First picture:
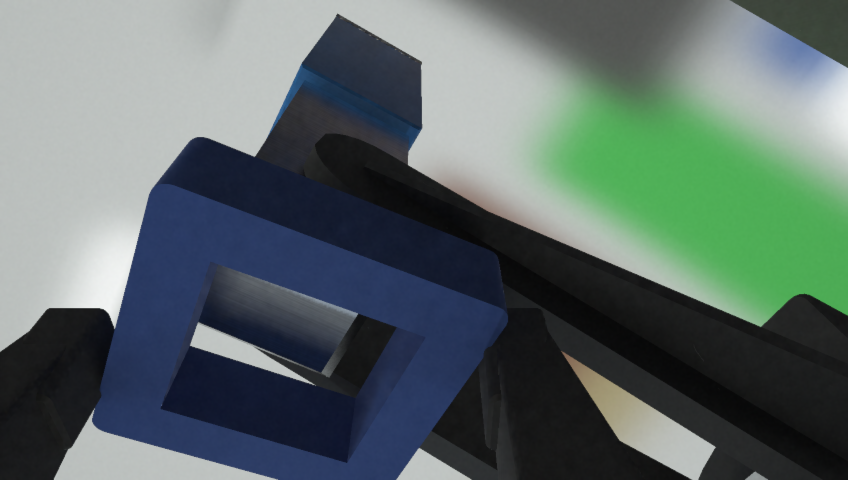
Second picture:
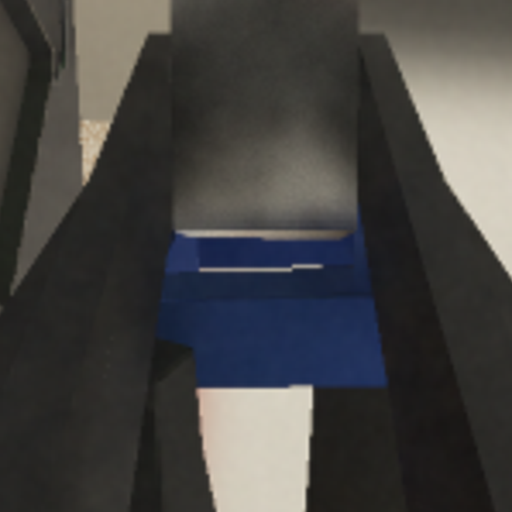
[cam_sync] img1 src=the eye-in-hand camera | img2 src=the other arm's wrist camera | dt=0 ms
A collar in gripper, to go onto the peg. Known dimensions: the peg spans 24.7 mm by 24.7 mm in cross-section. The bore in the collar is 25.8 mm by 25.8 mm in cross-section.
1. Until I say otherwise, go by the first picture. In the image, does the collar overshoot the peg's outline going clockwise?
No.
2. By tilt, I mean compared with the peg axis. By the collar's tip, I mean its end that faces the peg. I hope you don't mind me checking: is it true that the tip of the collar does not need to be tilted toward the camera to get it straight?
Yes
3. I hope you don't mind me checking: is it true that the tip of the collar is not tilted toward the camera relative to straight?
No
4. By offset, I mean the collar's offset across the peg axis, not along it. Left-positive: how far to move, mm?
3.1 mm
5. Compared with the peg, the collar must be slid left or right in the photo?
Left
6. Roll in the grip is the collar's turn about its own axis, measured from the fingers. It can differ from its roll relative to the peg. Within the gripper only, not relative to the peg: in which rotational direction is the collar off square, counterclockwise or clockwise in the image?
Clockwise
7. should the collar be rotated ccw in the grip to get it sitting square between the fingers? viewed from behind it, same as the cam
yes
